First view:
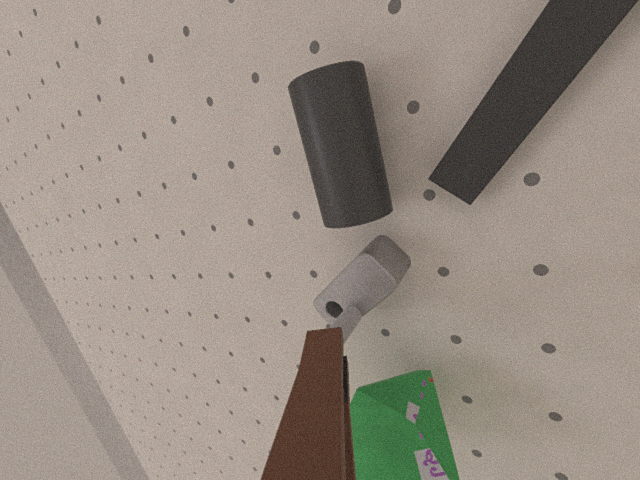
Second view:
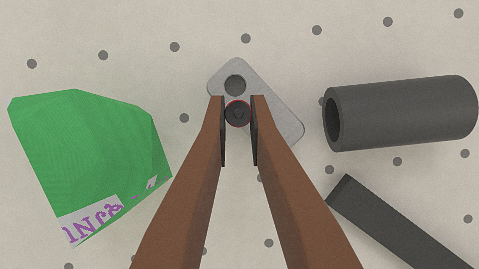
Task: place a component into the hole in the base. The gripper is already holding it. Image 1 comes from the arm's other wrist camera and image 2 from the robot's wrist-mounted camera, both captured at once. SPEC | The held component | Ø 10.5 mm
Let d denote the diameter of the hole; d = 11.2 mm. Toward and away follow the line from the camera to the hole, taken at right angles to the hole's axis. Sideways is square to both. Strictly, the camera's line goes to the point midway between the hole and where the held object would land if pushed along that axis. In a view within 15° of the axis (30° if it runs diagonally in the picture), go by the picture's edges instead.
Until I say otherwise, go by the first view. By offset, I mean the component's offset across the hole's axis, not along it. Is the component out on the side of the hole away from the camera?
No
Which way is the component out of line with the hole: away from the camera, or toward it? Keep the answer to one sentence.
It is out of line toward the camera.
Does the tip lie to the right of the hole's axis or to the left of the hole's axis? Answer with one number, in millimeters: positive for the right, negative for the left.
9.4
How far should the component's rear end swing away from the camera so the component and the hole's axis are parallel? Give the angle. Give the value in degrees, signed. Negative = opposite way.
2
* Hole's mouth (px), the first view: x=334, y=310
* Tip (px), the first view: x=353, y=313
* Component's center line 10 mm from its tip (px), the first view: x=345, y=324
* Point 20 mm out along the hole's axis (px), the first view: x=316, y=331
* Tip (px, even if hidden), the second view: x=235, y=109
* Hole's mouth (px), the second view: x=235, y=85
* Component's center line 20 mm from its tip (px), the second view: x=236, y=111
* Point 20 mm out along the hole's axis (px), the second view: x=235, y=83
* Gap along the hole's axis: 0.3 mm
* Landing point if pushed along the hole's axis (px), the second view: x=235, y=109
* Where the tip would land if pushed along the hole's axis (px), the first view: x=353, y=313
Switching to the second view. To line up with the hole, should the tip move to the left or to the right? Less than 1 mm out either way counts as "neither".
neither
